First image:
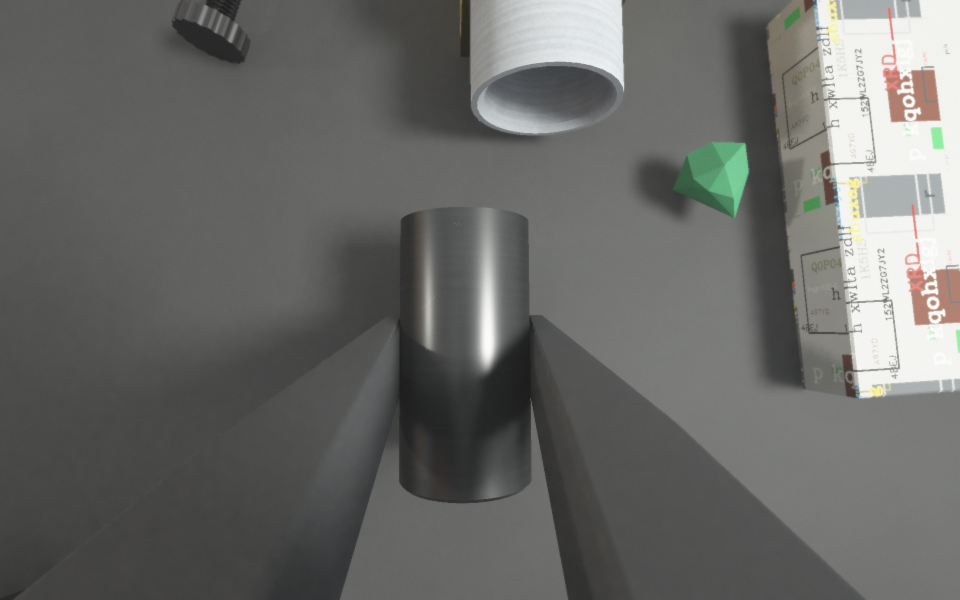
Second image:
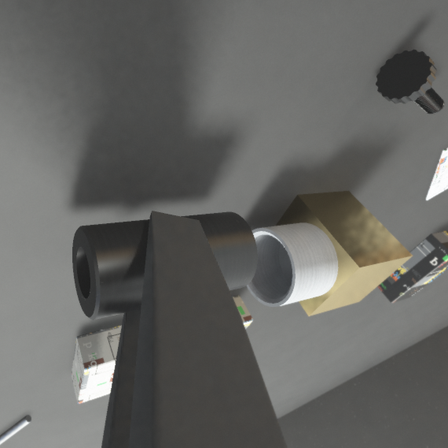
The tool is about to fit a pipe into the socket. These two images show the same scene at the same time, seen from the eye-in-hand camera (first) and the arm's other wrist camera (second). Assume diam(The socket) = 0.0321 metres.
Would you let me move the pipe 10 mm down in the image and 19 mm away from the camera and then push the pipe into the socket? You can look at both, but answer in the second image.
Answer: Yes. It's already straight, so go ahead.
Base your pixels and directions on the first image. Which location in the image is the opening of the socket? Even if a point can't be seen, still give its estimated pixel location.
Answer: [545, 104]
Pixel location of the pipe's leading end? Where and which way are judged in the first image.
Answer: [464, 223]
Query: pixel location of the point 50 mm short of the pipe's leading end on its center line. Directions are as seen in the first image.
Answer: [465, 425]
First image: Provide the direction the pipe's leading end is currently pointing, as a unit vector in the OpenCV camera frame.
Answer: [-0.01, -1.00, 0.07]
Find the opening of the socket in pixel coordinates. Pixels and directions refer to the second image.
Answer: [265, 267]
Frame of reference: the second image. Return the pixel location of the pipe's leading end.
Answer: [231, 249]
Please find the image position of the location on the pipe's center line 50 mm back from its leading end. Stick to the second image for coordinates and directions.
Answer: [119, 267]
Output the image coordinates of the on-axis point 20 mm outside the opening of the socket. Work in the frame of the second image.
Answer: [232, 273]
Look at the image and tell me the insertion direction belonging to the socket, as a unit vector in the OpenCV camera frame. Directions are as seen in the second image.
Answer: [0.89, -0.08, 0.45]
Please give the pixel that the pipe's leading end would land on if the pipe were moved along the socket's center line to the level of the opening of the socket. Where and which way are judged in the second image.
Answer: [287, 241]
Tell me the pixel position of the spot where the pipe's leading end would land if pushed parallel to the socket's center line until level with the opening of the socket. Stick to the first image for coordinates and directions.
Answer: [464, 100]
